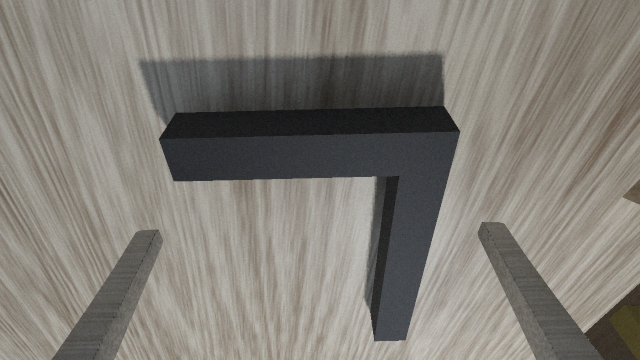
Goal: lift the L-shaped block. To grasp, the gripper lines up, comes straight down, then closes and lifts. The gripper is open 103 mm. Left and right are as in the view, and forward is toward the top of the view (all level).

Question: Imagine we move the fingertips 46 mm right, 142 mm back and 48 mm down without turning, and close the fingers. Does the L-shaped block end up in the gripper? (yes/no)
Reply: yes

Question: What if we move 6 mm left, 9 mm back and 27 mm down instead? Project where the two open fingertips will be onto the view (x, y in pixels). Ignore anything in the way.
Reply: (174, 200) and (433, 194)

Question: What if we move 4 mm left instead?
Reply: (149, 235) and (467, 228)

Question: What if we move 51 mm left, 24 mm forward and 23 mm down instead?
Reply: (8, 136) and (321, 129)

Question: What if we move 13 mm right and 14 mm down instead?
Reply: (210, 205) and (500, 198)

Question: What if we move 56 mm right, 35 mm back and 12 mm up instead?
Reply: (333, 325) and (618, 318)

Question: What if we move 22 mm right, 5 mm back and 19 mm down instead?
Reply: (241, 205) and (516, 199)

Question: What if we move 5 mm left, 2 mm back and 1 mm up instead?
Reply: (144, 242) and (463, 234)

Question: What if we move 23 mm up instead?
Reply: (132, 298) and (510, 289)
